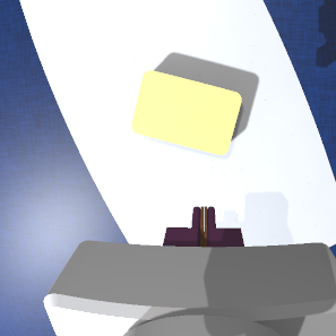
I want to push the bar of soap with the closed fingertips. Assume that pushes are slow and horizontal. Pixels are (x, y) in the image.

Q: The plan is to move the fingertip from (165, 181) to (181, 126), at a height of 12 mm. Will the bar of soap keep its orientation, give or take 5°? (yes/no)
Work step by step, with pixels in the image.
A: In the image, it goes mostly up.
The center of mass is at (186, 111).
The push's line passes through the center of mass.
Pushing up, through the center of mass, slides it with almost no turn.
Answer: yes
